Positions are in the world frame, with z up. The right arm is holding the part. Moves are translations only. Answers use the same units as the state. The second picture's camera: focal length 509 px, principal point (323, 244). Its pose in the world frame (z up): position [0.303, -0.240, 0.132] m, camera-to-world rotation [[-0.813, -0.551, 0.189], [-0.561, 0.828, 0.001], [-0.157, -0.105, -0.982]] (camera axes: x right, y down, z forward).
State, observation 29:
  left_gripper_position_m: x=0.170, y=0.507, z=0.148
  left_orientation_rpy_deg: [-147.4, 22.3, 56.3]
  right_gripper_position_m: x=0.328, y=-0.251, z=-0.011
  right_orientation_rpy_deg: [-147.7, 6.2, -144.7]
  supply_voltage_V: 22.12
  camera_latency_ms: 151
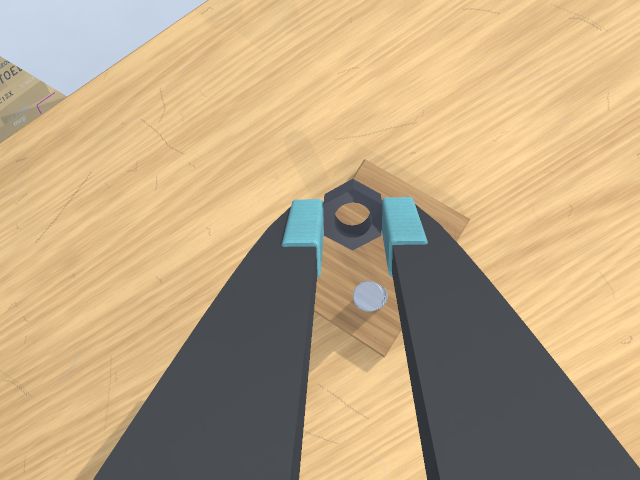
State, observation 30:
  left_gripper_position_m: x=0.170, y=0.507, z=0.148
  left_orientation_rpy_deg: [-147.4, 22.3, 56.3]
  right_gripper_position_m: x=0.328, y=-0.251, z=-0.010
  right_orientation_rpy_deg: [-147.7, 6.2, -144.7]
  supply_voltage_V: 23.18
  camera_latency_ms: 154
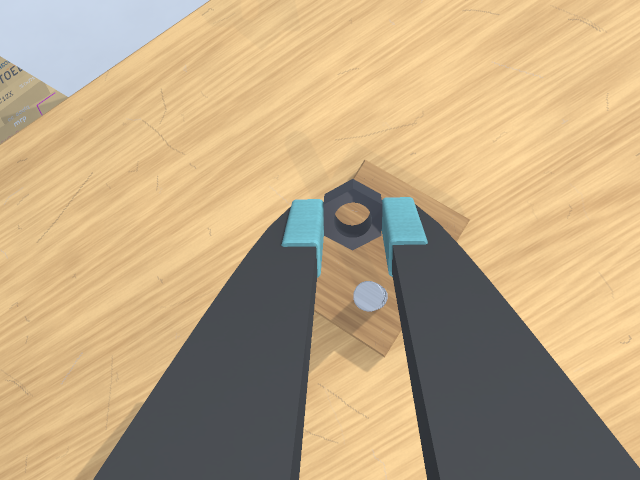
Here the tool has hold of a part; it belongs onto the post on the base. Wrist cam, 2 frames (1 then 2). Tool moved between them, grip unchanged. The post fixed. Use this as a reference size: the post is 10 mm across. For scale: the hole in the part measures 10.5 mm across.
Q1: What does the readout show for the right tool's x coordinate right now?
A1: 0.328 m
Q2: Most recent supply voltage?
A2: 23.18 V
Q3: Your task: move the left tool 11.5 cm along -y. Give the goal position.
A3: x=0.170, y=0.392, z=0.148
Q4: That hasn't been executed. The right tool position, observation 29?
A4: x=0.328, y=-0.251, z=-0.011
